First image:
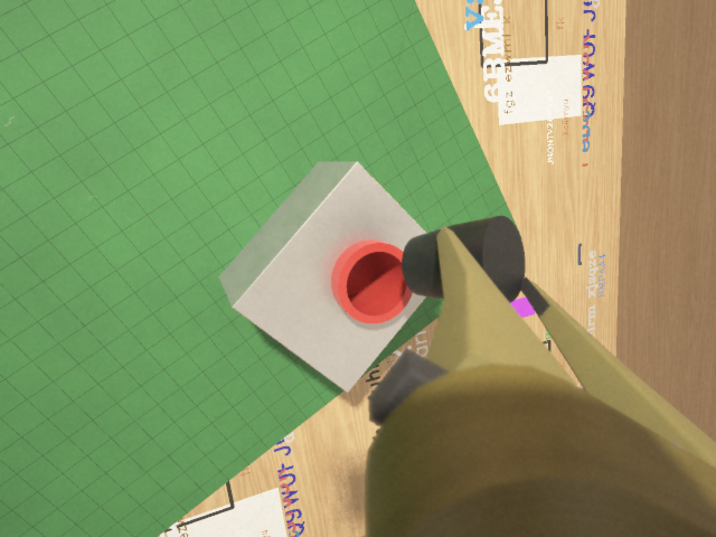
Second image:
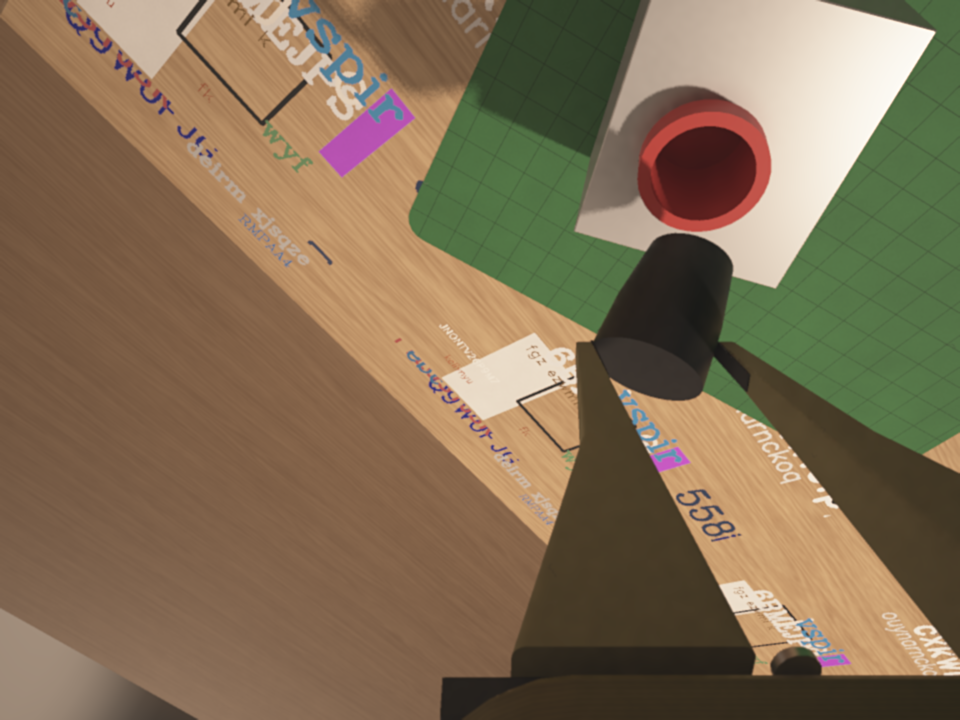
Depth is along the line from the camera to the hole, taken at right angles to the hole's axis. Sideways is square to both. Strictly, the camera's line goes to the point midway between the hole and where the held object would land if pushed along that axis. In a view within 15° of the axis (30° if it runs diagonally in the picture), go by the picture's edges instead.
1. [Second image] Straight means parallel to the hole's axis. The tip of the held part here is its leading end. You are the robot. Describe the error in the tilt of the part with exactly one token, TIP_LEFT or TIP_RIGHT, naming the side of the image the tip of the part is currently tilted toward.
TIP_RIGHT
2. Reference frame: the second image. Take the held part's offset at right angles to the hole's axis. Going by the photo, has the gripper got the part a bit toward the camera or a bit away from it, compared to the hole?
A bit away from the camera, 15.6 mm.
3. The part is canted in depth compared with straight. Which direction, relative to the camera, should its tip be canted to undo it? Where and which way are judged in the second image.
Away from the camera
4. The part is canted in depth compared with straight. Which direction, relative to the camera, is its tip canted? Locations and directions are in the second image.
Toward the camera
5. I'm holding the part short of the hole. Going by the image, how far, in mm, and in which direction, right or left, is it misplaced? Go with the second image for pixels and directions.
5.1 mm, left
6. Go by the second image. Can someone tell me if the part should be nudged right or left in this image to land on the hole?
It should be nudged right.
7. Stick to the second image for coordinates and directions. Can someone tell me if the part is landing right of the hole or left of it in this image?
It's landing left of it.
